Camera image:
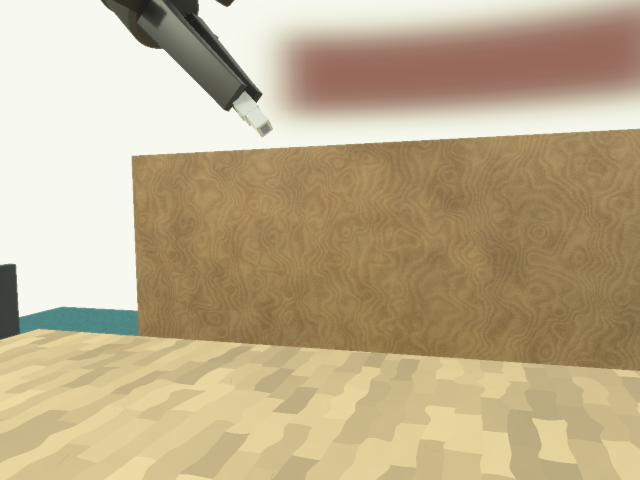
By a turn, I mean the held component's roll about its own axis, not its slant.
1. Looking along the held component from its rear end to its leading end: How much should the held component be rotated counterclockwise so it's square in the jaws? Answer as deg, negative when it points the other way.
-26
